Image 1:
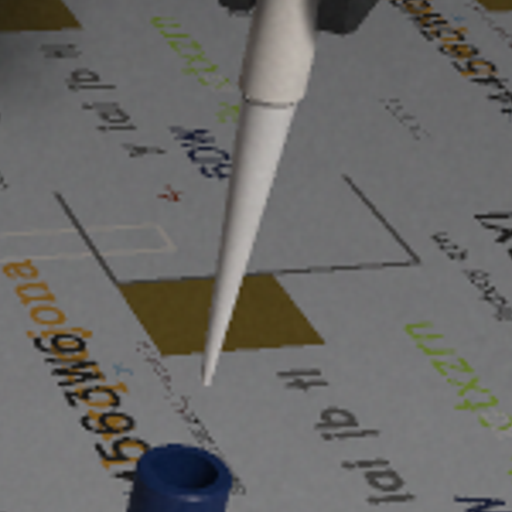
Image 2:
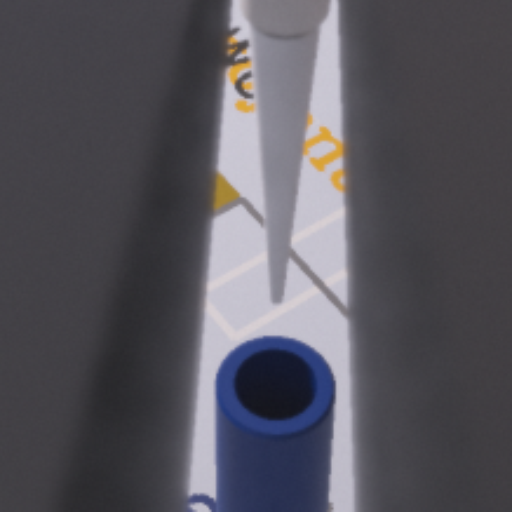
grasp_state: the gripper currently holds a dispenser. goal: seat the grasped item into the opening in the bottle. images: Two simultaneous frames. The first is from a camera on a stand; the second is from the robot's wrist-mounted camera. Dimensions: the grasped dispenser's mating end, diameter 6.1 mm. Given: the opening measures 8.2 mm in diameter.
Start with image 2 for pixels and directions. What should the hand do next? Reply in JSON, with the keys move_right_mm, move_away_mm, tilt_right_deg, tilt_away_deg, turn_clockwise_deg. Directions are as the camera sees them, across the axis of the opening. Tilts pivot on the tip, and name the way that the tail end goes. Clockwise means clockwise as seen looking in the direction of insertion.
{"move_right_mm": 0.1, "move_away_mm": -0.3, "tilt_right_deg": 0, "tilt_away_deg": 0, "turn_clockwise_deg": 0}

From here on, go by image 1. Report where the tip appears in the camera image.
(204, 382)

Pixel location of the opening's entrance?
(184, 469)

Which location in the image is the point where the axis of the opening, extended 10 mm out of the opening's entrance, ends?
(200, 402)

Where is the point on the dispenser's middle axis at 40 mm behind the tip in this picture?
(275, 69)

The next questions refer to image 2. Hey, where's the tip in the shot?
(276, 299)

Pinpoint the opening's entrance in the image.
(275, 384)

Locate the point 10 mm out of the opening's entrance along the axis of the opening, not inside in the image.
(277, 321)

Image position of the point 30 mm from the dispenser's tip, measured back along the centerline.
(282, 73)

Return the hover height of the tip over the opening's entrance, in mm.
13.0 mm

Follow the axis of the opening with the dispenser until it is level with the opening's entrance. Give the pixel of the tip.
(274, 381)

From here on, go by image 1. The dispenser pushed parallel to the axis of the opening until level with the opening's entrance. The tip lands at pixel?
(184, 471)

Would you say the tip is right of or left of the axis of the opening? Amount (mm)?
right, 0.1 mm
